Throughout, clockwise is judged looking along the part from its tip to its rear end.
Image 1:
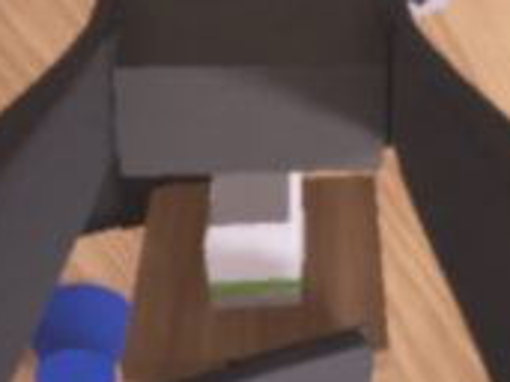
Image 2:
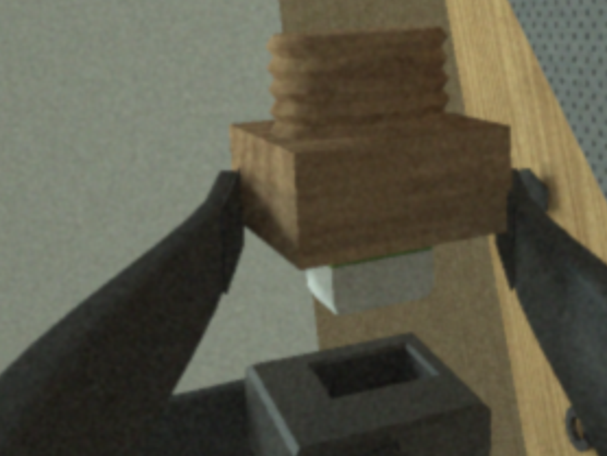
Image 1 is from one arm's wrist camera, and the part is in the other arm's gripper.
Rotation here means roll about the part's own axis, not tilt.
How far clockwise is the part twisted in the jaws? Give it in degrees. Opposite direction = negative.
24

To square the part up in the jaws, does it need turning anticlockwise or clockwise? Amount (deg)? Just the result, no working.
Anticlockwise, 24 deg
